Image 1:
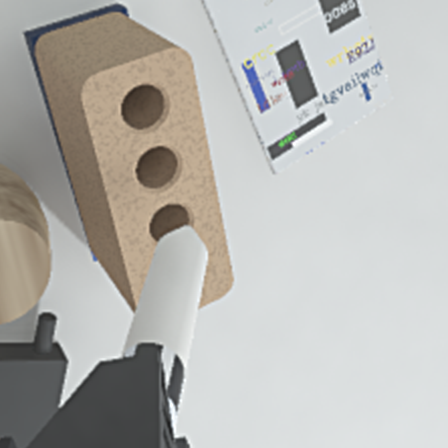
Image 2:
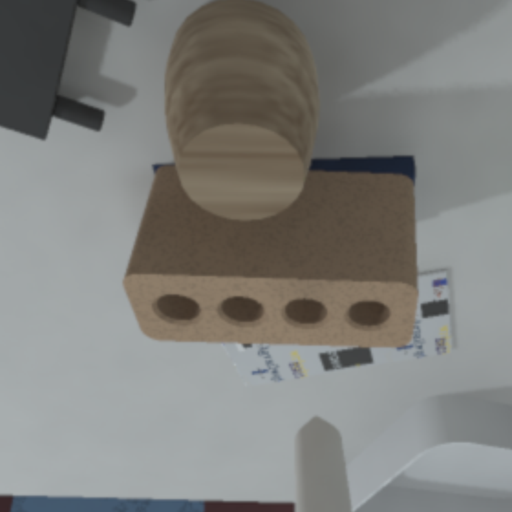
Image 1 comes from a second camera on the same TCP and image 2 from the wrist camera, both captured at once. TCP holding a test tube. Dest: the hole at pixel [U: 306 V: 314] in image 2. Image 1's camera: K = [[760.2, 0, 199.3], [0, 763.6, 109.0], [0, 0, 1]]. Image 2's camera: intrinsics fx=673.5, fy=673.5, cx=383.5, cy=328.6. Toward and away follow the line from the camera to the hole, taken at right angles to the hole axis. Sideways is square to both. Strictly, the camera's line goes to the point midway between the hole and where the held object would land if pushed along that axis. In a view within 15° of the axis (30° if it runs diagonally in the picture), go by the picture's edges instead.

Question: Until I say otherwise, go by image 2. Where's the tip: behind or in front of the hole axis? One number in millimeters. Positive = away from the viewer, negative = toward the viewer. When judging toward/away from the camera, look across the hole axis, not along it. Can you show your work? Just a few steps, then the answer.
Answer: Image 2: tip at (316, 421), hole at (306, 314)
Image 1: tip at (187, 231), hole at (158, 169)
Let g be the gap along the axis, d the offset away from image 2's camera, and s the offset to the right in image 2
s ≈ 5.6 mm
In image 2 it looks 29.7 mm out along the axis: 0.79 g + 0.61 d - 0.01 s = 29.7
In image 1 it looks 6.2 mm across the axis (down is positive): -0.83 d - 0.55 s = 6.2
Solving: g = 46.3 mm, d = -11.2 mm
Final answer: -11.2

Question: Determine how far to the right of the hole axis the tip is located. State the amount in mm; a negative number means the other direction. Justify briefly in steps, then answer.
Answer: Tip at (316, 421), hole at (306, 314)
Gap along the axis ≈ 45.9 mm
Pushed straight in, it lands at (324, 294)
Its miss has a component of 17.2 px to the right
Scale that way ≈ 3.07 px/mm
Offset = 17.2 / 3.07 = 5.6 mm
Final answer: 5.6

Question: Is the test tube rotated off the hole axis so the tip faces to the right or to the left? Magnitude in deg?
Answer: 4 degrees left

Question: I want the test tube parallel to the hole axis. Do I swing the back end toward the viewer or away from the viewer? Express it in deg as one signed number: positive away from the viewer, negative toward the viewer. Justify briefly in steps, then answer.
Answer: If it were straight, the test tube would be seen about 62° from end-on
It's seen about 29° from end-on
Its back end leans 62 - 29 = 33° toward the viewer, so its tip points away from the viewer
Final answer: 33

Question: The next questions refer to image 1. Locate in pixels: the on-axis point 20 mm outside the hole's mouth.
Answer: (185, 195)

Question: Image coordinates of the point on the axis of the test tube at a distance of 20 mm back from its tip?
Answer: (176, 274)

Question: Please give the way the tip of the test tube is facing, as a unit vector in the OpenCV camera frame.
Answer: [0.11, -0.34, 0.93]

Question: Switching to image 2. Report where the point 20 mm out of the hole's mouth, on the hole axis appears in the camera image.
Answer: (301, 364)

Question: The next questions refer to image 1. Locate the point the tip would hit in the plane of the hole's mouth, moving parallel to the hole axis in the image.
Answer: (122, 163)

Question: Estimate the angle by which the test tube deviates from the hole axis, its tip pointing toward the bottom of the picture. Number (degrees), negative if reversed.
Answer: -25
